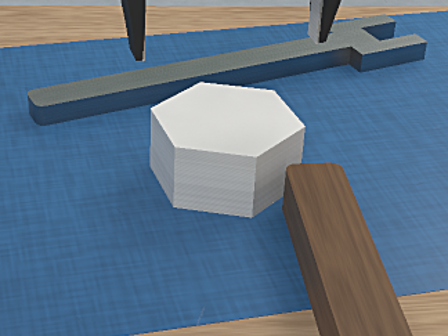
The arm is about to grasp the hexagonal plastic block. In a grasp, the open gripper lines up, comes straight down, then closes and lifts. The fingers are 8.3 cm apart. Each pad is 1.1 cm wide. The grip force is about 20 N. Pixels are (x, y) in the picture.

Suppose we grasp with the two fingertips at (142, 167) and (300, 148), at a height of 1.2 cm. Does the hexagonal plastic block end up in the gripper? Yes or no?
Yes
